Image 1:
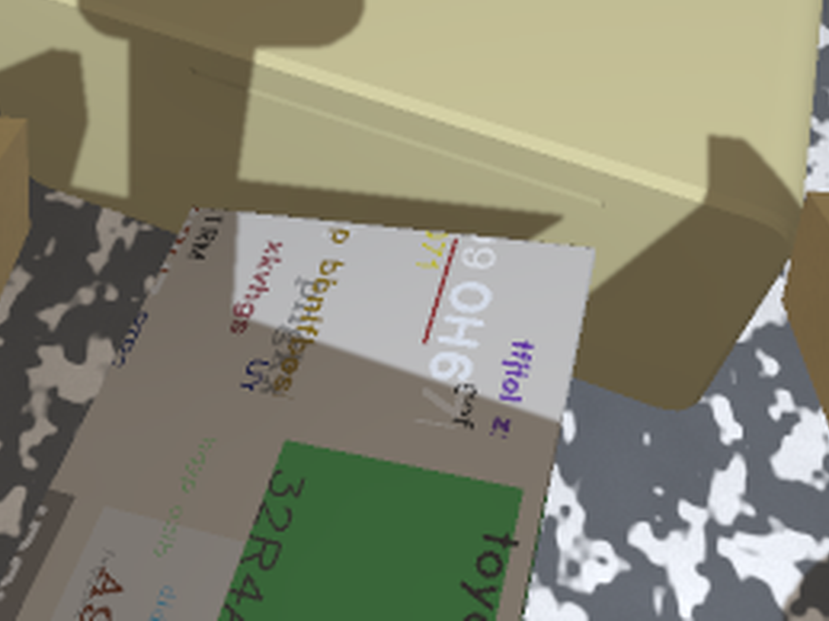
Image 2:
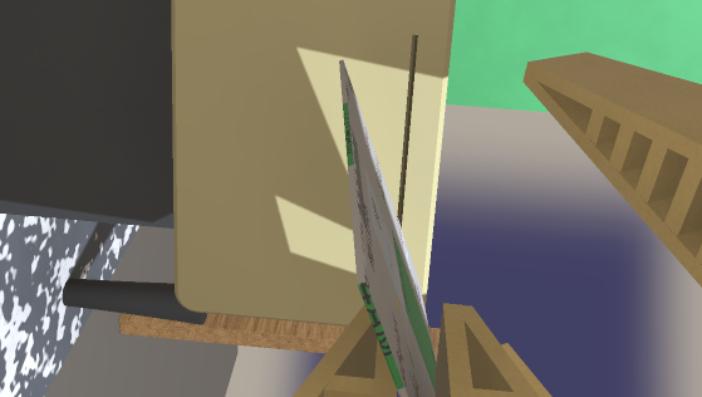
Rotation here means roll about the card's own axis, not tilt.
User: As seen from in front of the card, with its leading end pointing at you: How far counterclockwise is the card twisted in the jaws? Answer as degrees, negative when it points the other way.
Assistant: -21
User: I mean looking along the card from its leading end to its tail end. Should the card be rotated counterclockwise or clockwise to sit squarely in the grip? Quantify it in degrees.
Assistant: counterclockwise, 21°
